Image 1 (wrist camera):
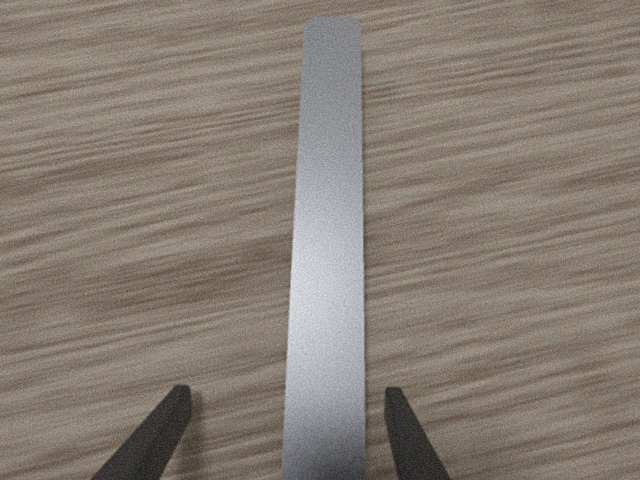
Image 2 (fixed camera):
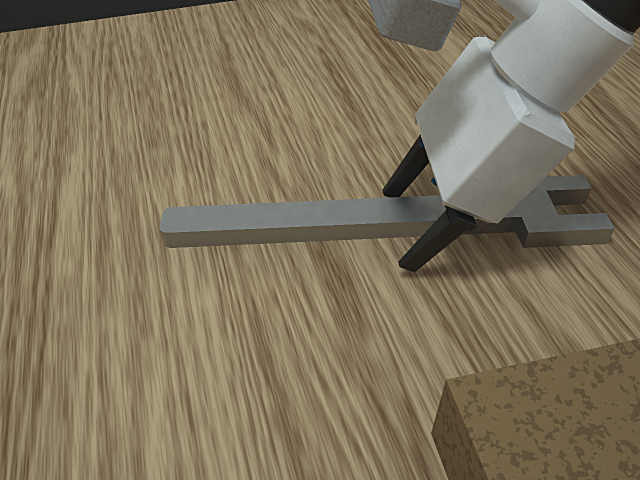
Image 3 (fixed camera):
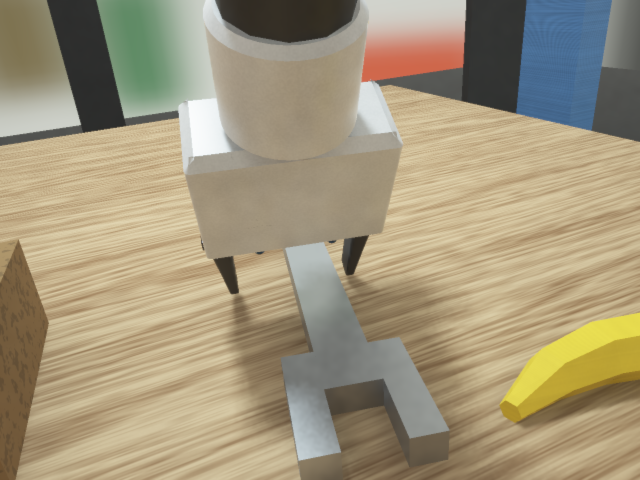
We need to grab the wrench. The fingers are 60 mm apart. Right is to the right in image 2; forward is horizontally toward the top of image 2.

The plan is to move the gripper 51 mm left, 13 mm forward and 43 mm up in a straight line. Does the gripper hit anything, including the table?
No
